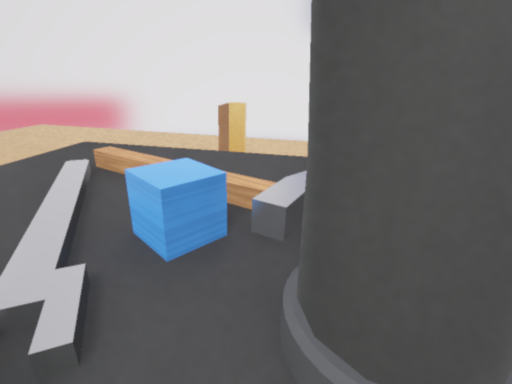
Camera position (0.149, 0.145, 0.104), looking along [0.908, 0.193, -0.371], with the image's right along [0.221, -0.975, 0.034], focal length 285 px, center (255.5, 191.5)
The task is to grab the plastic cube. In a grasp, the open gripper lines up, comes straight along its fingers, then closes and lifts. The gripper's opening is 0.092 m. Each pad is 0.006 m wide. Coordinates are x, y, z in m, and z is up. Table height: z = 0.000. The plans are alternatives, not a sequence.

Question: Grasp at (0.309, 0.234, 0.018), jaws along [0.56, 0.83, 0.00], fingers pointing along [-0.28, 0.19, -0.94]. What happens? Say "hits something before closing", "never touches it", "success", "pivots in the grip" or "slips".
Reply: success

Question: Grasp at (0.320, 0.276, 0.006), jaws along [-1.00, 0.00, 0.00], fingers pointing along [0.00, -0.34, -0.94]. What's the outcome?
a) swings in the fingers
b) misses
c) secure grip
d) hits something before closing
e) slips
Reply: b

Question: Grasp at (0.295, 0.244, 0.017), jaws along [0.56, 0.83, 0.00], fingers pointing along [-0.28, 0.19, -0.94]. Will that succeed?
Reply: Yes.

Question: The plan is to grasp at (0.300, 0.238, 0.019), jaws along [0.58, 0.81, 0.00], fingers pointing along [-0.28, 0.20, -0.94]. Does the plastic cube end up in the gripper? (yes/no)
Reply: yes

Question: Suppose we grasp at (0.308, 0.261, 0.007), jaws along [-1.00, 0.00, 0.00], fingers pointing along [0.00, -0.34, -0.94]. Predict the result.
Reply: It slips out as the fingers close.

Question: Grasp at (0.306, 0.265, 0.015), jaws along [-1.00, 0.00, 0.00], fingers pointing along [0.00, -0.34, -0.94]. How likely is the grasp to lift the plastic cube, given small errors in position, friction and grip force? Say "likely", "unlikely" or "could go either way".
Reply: unlikely
